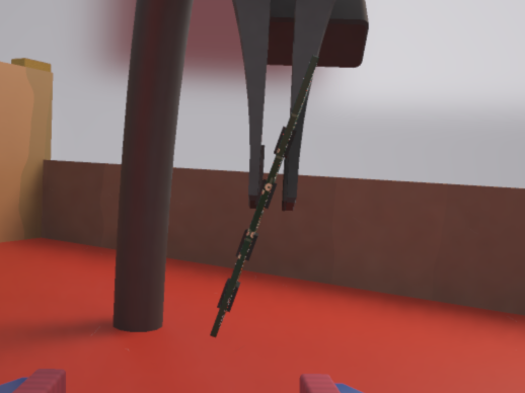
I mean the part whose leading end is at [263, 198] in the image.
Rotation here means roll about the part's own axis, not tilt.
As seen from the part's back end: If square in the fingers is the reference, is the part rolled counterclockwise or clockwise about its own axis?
counterclockwise
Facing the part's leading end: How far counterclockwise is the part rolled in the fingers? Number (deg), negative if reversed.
-17
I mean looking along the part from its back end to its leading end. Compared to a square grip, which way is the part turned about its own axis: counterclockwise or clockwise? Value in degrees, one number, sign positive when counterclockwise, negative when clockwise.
17
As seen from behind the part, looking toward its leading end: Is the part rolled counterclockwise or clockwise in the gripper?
counterclockwise
